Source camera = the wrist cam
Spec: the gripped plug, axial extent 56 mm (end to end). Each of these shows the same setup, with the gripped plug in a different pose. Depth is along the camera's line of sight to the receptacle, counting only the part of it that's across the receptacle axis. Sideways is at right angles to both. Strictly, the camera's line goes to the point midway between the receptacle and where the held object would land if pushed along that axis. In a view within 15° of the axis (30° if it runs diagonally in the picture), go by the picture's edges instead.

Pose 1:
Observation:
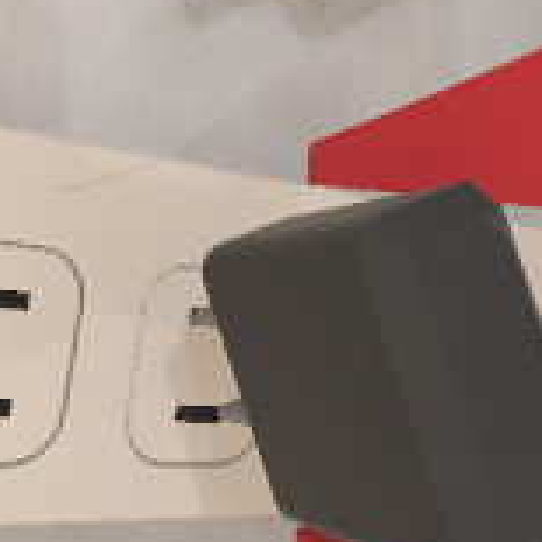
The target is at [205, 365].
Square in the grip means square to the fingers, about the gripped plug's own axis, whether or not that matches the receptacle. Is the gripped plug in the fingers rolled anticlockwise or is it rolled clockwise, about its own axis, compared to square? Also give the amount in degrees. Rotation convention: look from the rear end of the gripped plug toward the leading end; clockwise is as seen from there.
17° anticlockwise
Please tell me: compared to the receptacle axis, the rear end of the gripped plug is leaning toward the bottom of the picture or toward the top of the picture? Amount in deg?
5° up
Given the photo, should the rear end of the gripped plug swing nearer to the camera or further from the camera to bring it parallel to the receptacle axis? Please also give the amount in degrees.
8° further
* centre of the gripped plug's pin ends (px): [223, 357]
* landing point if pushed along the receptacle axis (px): [206, 351]
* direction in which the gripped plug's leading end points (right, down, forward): [-0.45, 0.20, 0.87]

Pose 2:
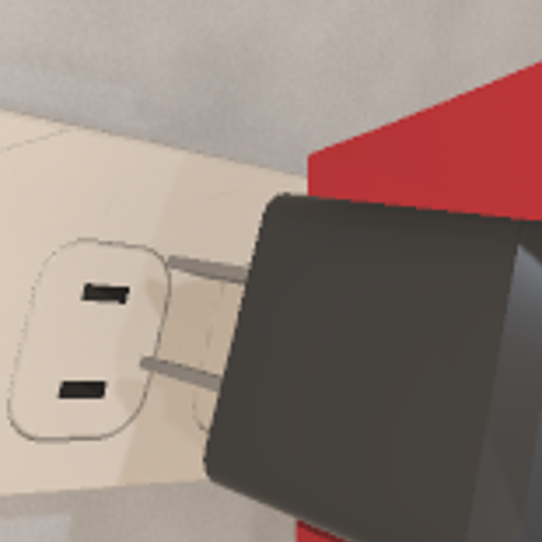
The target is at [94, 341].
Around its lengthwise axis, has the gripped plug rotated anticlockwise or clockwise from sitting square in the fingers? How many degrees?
18° clockwise
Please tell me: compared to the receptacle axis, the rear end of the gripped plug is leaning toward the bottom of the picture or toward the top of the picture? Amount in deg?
7° up
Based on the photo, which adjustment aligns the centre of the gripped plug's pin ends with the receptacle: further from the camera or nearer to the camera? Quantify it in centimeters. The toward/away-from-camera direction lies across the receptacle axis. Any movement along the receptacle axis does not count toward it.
0.24 cm nearer
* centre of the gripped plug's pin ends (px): [171, 315]
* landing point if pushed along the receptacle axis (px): [135, 297]
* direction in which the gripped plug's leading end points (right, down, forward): [-0.68, 0.02, 0.73]

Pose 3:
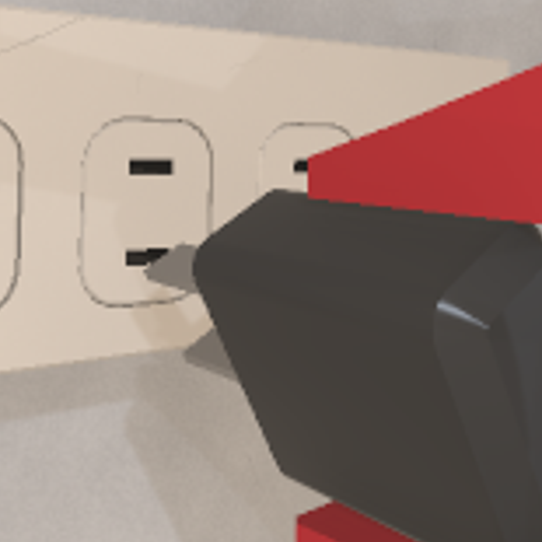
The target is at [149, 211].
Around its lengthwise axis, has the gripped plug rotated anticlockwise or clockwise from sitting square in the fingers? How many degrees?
30° anticlockwise
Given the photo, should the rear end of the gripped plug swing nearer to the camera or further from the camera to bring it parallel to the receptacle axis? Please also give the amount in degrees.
2° nearer
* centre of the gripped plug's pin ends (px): [182, 302]
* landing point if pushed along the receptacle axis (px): [135, 286]
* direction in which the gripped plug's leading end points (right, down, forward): [-0.64, -0.01, 0.77]

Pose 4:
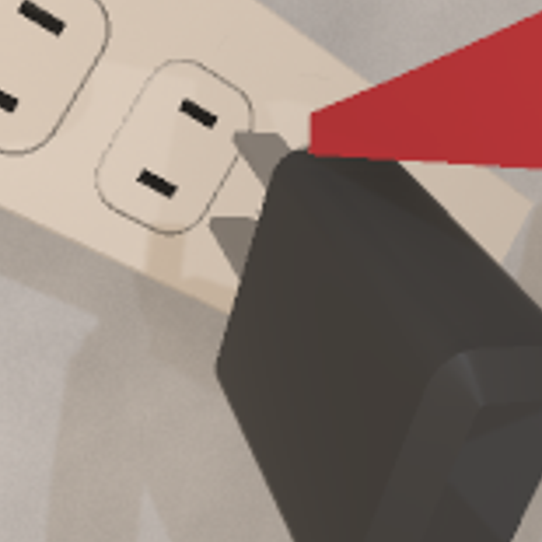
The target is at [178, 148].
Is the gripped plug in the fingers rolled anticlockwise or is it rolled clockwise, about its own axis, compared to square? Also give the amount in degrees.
3° clockwise
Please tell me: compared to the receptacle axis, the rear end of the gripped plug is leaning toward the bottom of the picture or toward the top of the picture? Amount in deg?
16° down
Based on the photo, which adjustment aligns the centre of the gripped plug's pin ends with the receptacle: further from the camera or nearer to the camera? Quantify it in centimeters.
0.42 cm further
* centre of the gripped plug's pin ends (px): [242, 179]
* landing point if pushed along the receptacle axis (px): [159, 132]
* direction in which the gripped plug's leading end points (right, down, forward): [-0.37, -0.44, 0.82]

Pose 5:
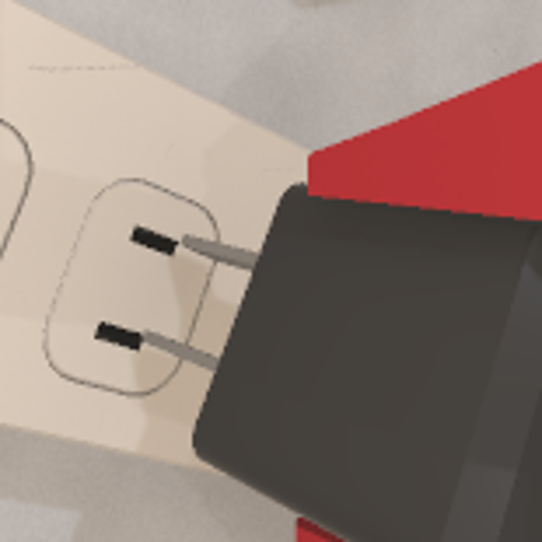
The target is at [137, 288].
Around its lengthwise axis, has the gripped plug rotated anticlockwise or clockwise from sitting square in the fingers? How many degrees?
23° clockwise
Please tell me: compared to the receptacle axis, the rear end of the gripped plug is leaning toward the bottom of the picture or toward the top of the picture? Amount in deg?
0°
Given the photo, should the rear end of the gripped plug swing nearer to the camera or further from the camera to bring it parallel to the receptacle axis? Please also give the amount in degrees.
3° nearer
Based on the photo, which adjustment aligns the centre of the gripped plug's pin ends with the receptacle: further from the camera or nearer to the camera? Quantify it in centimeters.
0.42 cm nearer
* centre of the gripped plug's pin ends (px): [179, 293]
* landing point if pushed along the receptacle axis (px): [165, 289]
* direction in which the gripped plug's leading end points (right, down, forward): [-0.65, -0.04, 0.76]

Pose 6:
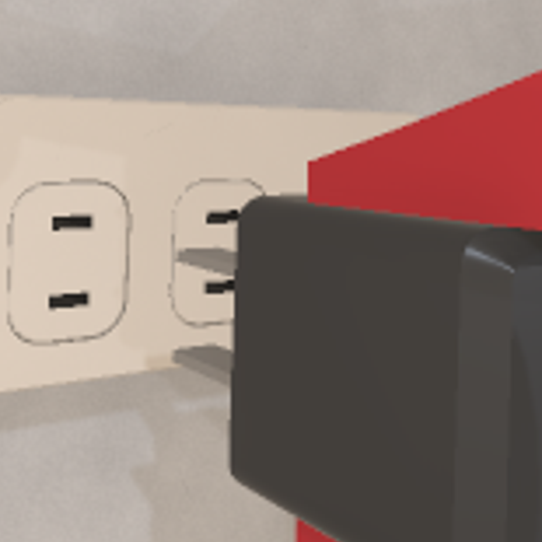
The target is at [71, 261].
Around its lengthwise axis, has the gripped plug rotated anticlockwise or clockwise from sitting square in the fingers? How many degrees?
0°
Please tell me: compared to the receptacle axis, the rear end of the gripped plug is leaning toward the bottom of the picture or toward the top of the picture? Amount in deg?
0°
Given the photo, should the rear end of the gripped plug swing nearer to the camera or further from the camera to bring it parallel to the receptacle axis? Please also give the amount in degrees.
0°
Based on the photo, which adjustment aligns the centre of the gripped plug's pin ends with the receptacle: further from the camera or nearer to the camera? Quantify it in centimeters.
0.00 cm
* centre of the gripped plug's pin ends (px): [193, 302]
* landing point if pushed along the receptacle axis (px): [71, 261]
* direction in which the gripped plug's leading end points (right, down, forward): [-0.59, 0.00, 0.81]

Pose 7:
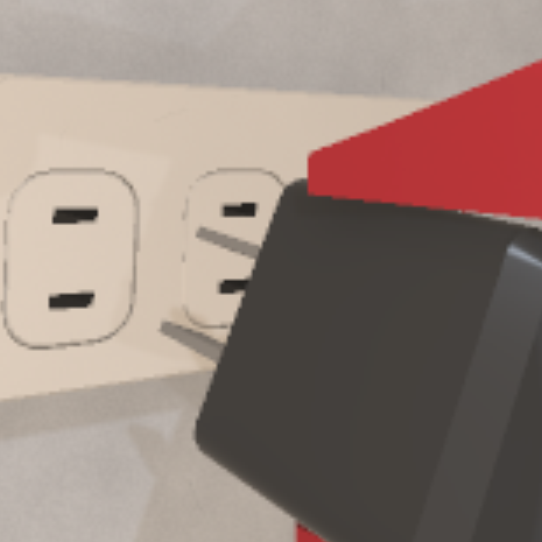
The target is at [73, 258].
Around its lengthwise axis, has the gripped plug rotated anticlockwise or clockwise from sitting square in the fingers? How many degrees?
20° clockwise
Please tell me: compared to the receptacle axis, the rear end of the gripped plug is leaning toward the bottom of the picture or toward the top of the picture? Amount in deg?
3° down
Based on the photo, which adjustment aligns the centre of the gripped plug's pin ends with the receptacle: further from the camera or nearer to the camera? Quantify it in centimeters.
0.54 cm nearer
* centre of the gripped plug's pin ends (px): [197, 284]
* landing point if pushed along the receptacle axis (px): [108, 255]
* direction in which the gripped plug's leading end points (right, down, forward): [-0.57, -0.06, 0.82]

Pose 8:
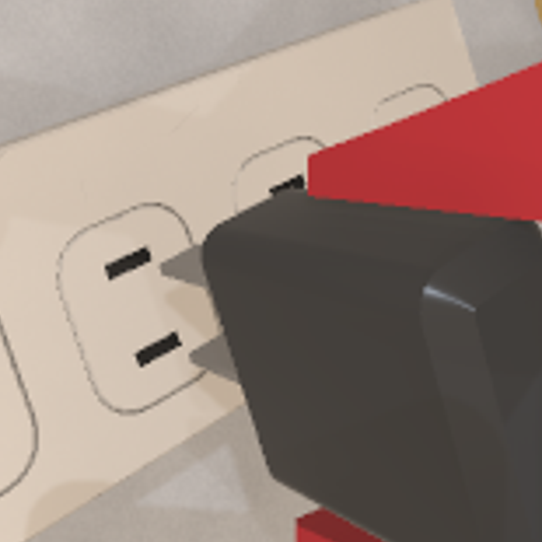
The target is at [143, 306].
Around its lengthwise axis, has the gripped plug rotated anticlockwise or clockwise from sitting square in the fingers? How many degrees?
22° anticlockwise
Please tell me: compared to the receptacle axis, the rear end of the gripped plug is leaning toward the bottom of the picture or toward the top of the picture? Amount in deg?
7° down
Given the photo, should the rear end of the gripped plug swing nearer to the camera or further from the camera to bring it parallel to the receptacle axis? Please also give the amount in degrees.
2° nearer
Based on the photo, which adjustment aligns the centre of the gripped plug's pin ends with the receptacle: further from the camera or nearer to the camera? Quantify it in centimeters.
0.19 cm nearer
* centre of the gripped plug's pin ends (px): [193, 302]
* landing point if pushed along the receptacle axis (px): [156, 299]
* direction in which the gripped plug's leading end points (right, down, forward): [-0.59, 0.00, 0.81]
